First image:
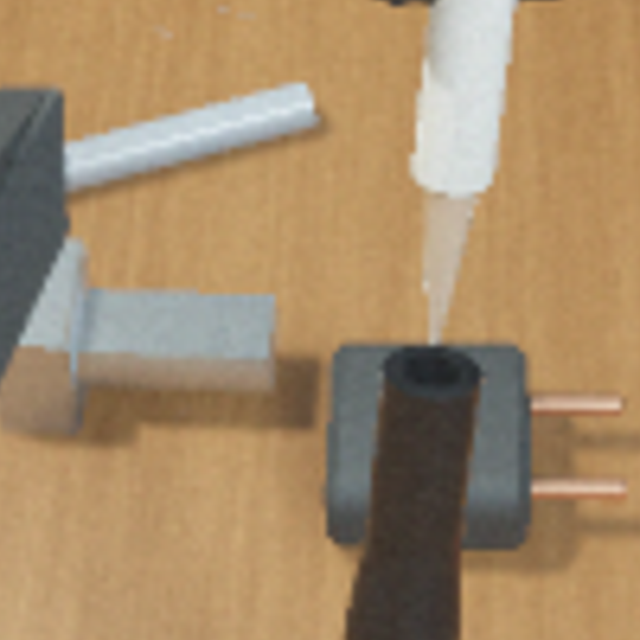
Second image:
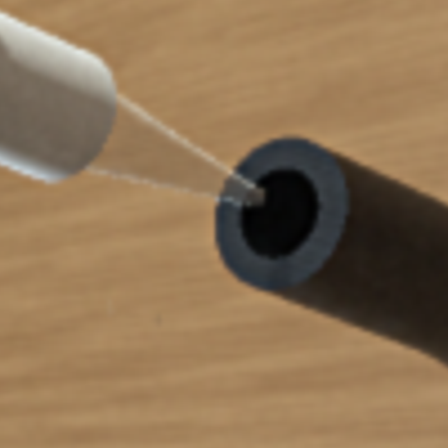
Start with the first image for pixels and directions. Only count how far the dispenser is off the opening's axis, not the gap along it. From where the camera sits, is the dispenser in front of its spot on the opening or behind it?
behind
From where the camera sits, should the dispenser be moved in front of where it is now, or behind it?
in front
